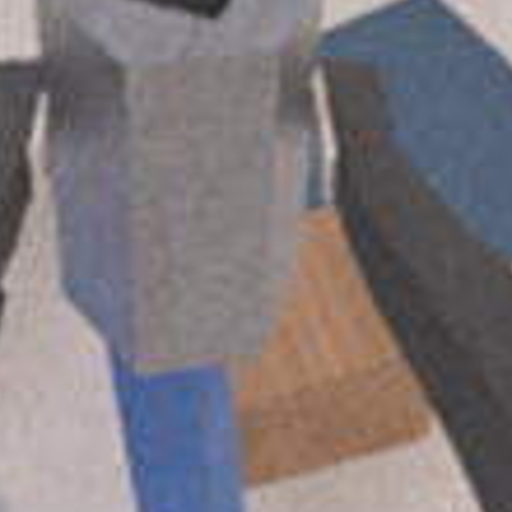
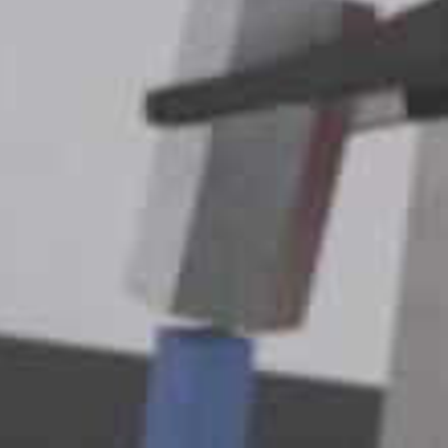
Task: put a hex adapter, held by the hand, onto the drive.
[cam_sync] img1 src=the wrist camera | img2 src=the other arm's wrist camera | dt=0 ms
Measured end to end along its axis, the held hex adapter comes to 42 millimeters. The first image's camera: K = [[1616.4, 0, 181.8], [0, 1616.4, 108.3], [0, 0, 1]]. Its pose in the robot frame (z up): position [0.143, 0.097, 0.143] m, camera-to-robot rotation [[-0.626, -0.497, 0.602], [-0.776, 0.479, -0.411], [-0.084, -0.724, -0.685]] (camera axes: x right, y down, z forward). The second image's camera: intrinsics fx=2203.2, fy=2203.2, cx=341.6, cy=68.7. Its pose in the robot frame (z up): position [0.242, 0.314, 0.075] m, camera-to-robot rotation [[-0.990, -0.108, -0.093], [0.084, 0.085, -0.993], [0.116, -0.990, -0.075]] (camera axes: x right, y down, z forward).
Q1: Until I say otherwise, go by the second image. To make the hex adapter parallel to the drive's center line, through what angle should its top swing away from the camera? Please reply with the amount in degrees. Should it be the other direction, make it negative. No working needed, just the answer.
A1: -1

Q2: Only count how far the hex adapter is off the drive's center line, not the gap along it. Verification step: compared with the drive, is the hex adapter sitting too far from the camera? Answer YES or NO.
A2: YES

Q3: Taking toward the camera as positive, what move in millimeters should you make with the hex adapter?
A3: 2 mm

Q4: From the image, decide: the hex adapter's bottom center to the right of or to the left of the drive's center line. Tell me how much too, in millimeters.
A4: 0 mm

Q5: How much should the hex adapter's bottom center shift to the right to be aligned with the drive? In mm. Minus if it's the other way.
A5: 0

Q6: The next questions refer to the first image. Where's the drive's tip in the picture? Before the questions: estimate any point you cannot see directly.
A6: (162, 308)

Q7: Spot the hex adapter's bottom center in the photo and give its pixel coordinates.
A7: (182, 281)

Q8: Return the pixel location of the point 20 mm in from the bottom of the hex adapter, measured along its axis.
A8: (182, 149)

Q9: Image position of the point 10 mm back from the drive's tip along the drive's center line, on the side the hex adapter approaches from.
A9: (153, 240)

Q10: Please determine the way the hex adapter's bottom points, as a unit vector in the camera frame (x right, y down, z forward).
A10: [0.00, 0.66, 0.75]

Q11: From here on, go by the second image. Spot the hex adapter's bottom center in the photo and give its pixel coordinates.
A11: (212, 310)

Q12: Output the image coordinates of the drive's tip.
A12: (206, 334)

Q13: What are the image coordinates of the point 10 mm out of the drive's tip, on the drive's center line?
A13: (215, 255)

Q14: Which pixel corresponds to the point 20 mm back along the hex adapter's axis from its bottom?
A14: (249, 156)

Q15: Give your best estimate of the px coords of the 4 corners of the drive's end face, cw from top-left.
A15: (154, 326), (217, 324), (259, 341), (195, 343)

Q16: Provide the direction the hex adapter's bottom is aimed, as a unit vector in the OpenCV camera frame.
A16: [-0.23, 0.97, 0.05]

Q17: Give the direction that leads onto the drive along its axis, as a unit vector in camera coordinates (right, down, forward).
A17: [-0.12, 0.99, 0.08]

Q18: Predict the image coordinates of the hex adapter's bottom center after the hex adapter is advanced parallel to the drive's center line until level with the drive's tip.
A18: (210, 330)

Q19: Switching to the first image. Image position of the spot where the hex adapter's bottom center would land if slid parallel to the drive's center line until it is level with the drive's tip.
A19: (184, 298)

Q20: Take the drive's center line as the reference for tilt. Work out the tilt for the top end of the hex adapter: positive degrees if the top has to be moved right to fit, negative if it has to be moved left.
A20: -4°
